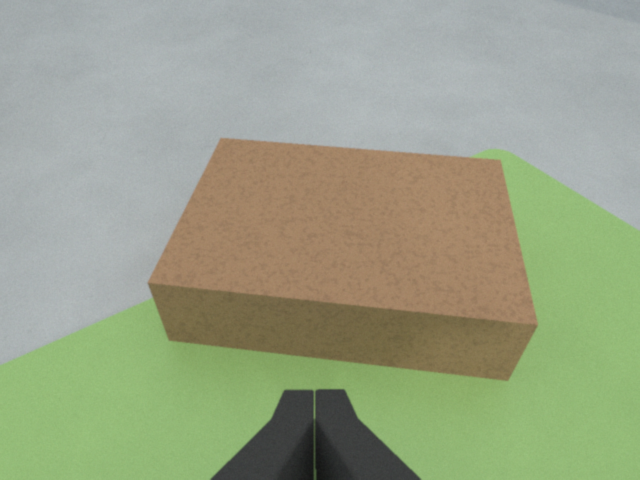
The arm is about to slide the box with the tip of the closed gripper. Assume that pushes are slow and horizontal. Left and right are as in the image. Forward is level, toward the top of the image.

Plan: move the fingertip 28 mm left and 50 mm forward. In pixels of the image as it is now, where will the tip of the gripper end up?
[237, 287]

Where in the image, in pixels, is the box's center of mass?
[346, 243]

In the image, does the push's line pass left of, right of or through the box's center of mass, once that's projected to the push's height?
Left of it

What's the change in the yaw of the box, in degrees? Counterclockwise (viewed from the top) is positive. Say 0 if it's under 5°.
-17
